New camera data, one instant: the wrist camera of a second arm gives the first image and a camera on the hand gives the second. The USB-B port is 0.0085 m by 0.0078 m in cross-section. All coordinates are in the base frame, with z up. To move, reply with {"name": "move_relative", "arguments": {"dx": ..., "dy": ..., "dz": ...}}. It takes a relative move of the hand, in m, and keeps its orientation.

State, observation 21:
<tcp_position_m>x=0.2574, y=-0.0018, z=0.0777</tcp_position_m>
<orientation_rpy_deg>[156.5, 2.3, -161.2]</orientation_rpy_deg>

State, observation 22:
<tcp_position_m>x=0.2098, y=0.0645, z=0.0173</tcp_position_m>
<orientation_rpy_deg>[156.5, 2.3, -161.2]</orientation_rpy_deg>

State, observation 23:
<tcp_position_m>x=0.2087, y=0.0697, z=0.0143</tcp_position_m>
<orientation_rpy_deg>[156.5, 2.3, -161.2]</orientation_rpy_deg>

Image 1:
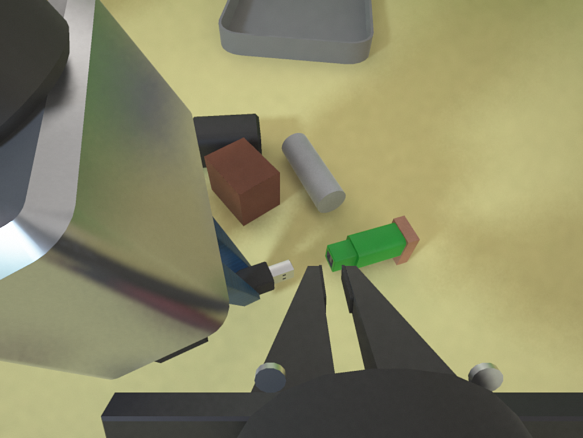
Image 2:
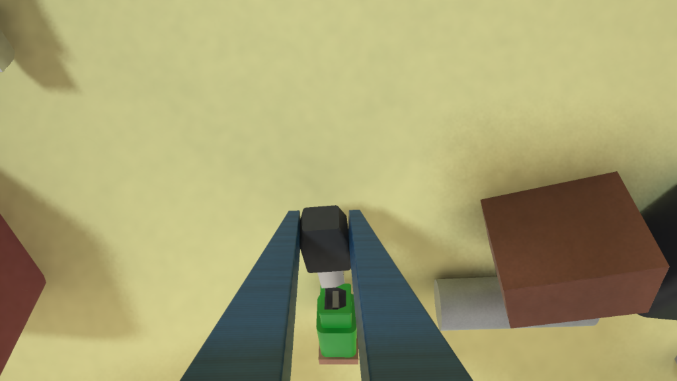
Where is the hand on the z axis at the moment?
0.0143
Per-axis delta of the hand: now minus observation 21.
x=-0.0487, y=0.0715, z=-0.0634
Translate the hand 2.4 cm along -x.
{"name": "move_relative", "arguments": {"dx": -0.0240, "dy": 0.0000, "dz": 0.0000}}
